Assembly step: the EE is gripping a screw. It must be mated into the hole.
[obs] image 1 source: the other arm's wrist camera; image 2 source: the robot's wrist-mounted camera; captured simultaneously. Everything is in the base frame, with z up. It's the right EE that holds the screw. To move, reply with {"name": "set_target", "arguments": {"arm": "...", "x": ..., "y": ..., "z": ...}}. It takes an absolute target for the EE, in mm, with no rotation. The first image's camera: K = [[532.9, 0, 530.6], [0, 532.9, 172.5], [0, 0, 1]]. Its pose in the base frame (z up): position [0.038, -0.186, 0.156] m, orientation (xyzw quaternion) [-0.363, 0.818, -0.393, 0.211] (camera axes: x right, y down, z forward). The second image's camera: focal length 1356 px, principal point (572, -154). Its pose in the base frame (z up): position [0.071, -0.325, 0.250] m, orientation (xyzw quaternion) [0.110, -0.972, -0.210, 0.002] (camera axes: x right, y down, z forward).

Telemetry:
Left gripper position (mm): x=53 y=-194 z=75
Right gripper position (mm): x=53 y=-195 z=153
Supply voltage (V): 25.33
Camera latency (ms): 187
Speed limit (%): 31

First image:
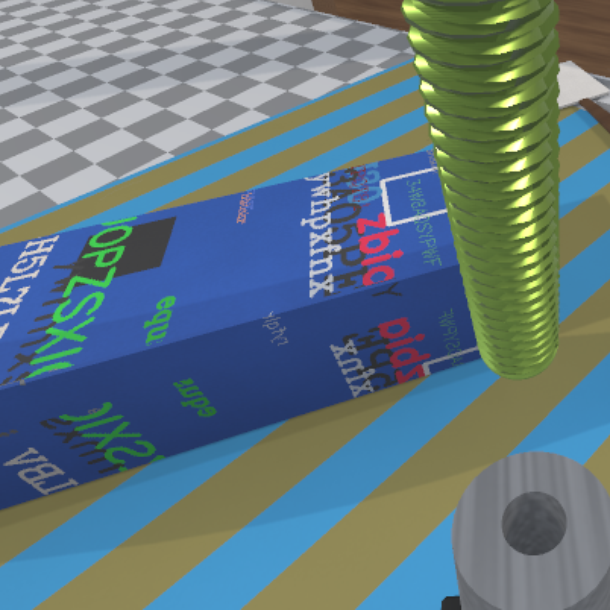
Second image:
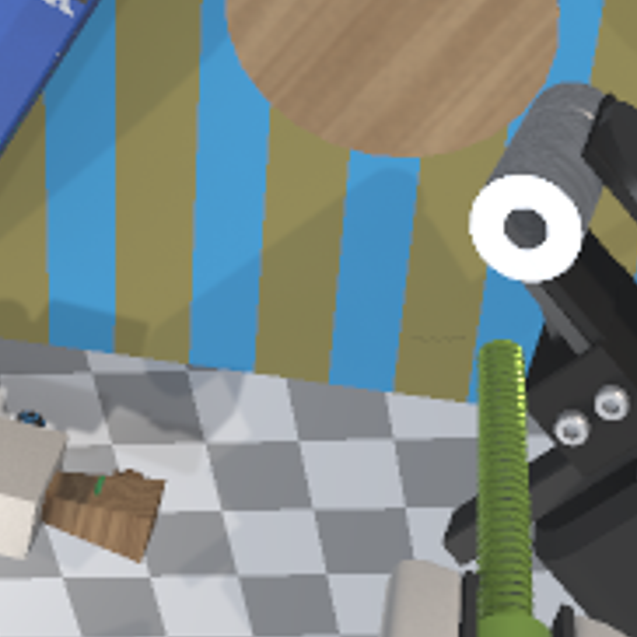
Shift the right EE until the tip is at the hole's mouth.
{"name": "set_target", "arguments": {"arm": "right", "x": 51, "y": -193, "z": 127}}
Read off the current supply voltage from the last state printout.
25.33 V
